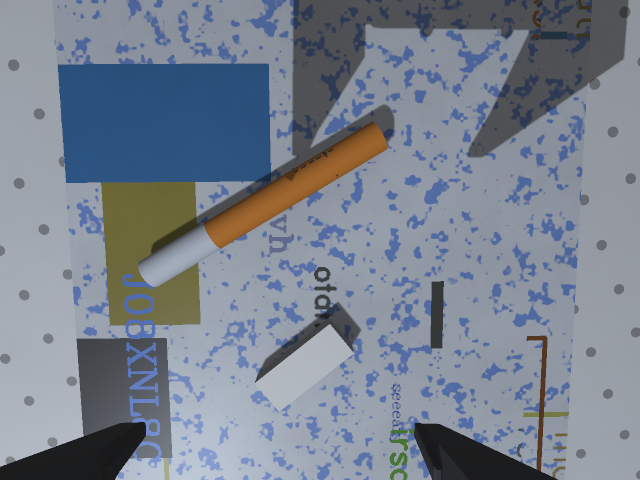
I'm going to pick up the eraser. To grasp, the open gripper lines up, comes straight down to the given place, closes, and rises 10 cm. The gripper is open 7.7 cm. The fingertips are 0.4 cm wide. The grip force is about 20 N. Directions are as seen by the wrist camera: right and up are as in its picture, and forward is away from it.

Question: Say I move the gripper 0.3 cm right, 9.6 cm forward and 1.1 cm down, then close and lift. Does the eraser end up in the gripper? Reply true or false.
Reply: true

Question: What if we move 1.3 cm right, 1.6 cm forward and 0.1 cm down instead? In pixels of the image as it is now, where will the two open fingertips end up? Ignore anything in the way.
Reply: [208, 408] and [442, 409]

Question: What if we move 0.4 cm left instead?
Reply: [134, 428] and [401, 429]

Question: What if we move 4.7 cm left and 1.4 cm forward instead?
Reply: [21, 408] and [259, 409]
